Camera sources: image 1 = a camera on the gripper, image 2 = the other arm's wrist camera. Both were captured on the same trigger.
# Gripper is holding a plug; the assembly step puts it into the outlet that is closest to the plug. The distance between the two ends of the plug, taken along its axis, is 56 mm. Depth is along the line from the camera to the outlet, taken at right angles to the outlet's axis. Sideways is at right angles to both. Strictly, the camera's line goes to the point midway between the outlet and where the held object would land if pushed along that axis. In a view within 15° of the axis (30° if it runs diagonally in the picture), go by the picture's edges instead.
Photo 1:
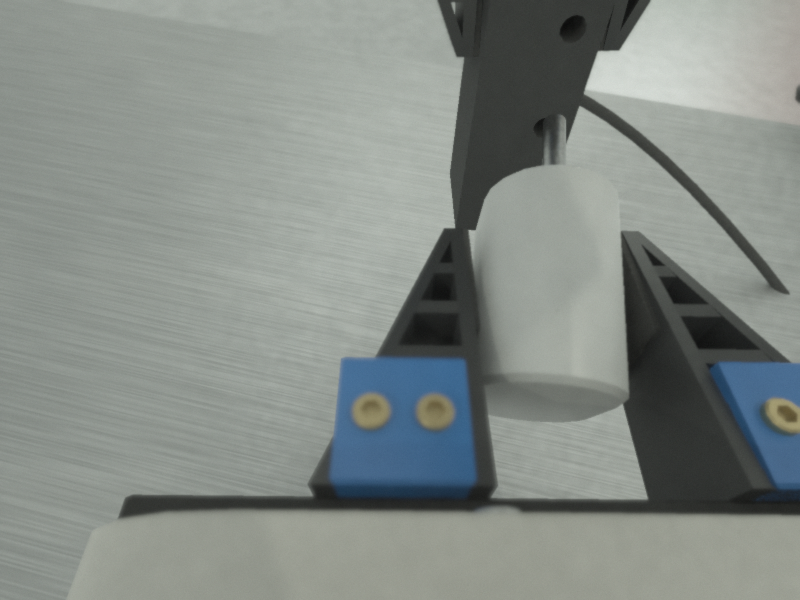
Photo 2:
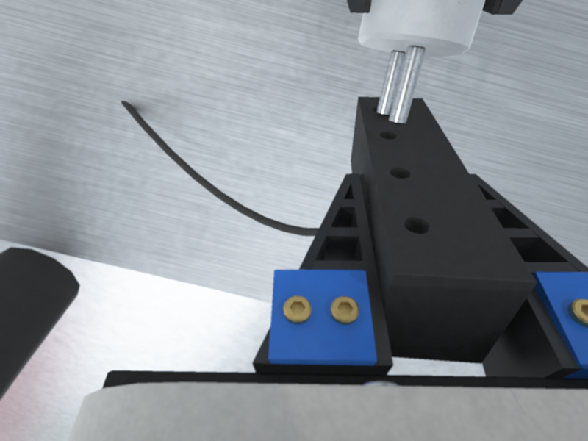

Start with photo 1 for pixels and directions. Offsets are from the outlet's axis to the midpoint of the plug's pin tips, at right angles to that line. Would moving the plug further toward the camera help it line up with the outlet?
No

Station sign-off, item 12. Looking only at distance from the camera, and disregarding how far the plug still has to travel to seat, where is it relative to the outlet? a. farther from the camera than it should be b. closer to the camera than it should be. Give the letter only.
b

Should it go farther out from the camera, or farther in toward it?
Farther out from the camera, 5 mm.

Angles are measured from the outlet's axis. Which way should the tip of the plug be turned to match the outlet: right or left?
Left

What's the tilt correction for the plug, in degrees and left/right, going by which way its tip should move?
13° left

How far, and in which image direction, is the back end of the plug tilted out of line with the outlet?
13° to the left

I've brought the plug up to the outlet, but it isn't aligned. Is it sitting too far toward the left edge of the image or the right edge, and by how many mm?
The right edge, 2 mm

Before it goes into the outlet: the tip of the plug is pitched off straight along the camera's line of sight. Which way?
Toward the lens
